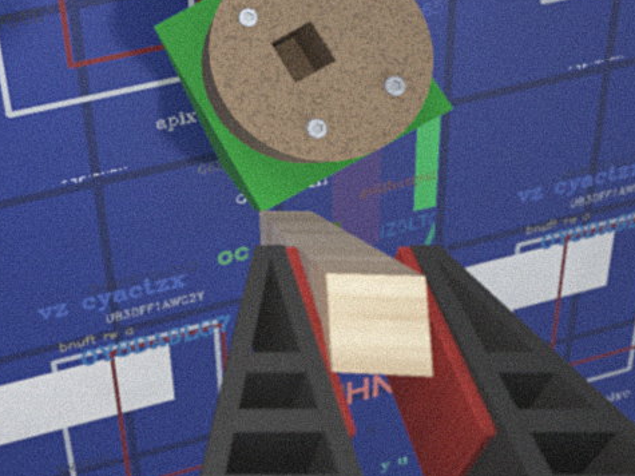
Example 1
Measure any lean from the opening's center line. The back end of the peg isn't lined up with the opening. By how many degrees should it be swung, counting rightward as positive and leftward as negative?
+3°
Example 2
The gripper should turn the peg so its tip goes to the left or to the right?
So the tip goes to the left.
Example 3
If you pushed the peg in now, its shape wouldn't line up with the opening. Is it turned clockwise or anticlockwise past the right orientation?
It's turned clockwise past it.
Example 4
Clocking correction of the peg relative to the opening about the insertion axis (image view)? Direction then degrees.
CCW 28 deg
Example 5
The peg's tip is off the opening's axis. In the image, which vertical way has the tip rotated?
Up
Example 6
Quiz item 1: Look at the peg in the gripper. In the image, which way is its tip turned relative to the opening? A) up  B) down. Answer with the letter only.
A
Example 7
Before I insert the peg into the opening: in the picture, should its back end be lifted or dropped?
Lifted
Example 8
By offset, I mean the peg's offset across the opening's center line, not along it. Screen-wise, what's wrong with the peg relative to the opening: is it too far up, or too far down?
It's too far down on the screen.
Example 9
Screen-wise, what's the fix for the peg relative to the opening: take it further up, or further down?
Take it further up on the screen.
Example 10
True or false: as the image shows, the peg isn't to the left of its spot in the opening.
False
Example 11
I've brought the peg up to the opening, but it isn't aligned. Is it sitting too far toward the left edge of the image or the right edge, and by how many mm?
The left edge, 12 mm
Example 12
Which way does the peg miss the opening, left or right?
left
